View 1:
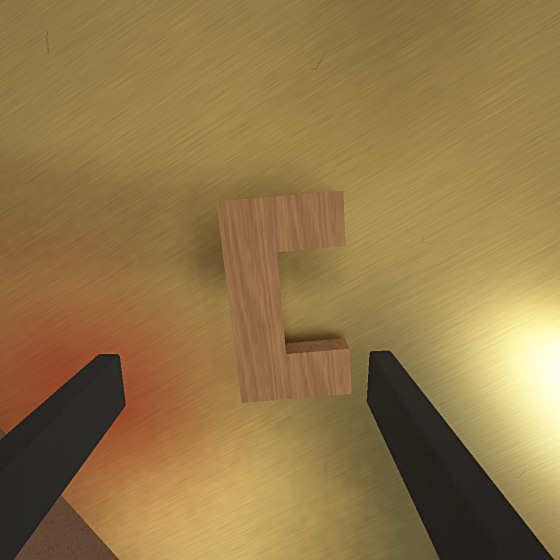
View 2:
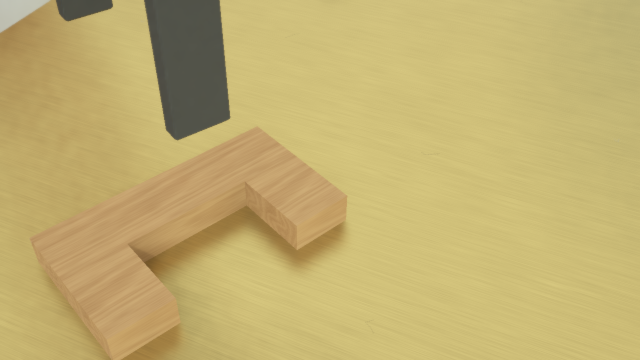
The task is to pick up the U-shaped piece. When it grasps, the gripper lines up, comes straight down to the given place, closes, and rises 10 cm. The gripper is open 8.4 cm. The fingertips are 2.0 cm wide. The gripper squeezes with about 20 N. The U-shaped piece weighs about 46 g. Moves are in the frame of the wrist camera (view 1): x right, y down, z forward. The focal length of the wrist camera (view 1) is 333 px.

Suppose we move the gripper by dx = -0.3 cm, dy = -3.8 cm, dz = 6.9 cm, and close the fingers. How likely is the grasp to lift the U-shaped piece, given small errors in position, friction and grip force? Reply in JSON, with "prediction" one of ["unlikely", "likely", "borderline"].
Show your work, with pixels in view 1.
Open fingertips: (177, 272) and (329, 271)
Their height above the table: 0.6 cm
Way in: clear.
The fingers overlap it by 0.9 cm from their tips.
Width at the pads: 2.9 cm
Once gripped, the pads press on it head-on.
Weight: about 46 g
Center of mass: (278, 301), 2.2 cm horizontally from the middle of where it's gripped
The pads can hold that.
Answer: {"prediction": "likely"}
